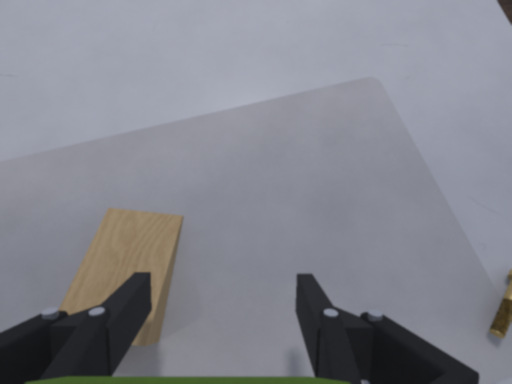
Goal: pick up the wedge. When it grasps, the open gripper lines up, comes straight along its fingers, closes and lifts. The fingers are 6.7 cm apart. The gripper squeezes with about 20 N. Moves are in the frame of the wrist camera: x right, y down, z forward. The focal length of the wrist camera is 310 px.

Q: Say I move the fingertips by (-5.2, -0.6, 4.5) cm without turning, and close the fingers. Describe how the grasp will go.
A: A finger hits the wedge on the way in.
